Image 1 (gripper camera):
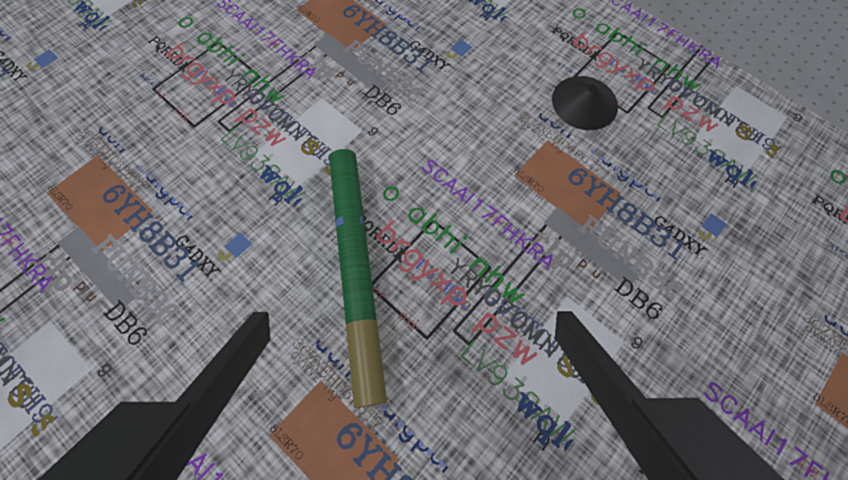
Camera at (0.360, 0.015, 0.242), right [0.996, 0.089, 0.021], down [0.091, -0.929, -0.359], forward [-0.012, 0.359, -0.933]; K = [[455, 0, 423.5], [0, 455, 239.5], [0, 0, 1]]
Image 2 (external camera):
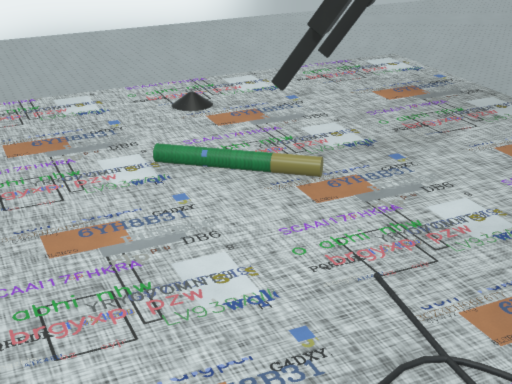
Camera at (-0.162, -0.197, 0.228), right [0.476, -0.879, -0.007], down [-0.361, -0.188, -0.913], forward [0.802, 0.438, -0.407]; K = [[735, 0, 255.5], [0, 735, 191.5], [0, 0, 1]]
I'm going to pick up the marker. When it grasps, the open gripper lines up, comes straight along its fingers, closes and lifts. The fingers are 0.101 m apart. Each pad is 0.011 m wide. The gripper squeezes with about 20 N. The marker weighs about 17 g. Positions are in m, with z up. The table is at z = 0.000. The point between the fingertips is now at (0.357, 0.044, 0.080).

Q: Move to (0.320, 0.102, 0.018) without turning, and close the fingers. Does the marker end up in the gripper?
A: No
